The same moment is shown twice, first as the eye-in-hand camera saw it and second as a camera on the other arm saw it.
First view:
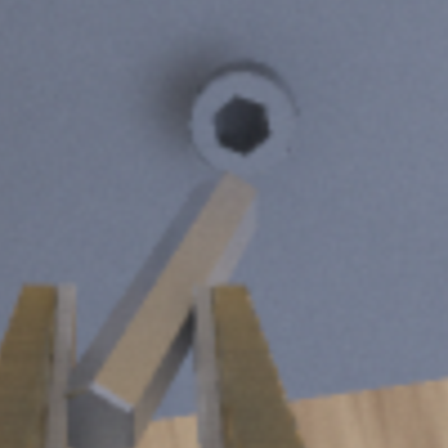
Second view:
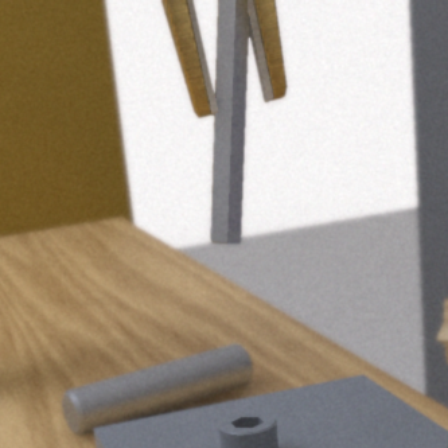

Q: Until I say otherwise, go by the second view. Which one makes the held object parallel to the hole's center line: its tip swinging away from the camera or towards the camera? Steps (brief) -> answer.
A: If it were straight, the held object would be seen about 78° from end-on
It's seen about 86° from end-on
Its rear end leans 86 - 78 = 8° away from the camera, so its tip points towards the camera
Answer: Away
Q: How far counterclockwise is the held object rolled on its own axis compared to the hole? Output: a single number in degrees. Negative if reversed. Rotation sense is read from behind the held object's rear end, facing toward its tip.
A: -11
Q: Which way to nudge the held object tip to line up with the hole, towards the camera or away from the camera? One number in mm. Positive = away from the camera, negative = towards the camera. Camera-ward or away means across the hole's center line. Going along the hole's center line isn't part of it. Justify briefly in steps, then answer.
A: Tip at [225, 243], hole at [247, 422]
Gap along the axis ≈ 42.9 mm
Pushed straight in, it lands at [243, 422]
Its miss has a component of 0.1 px away from the camera
Scale that way ≈ 1.53 px/mm
Offset = 0.1 / 1.53 = 0.1 mm
Answer: -0.1
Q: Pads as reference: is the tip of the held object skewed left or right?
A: Left
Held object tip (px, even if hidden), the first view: [228, 203]
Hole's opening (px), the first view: [241, 125]
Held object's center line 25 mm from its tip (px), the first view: [172, 295]
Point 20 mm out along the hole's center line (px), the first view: [232, 157]
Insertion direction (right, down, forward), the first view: [0.11, -0.31, 0.94]
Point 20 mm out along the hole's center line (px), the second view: [239, 341]
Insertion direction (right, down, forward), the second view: [0.11, 0.94, 0.32]
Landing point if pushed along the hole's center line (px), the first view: [247, 127]
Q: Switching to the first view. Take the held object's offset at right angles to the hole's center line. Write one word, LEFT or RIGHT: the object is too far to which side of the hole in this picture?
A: RIGHT
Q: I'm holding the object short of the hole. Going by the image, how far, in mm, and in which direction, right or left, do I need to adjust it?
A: 0.8 mm, left
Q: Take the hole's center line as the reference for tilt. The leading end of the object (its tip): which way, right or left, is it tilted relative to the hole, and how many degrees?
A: Right, 9°
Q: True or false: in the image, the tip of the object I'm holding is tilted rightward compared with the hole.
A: True
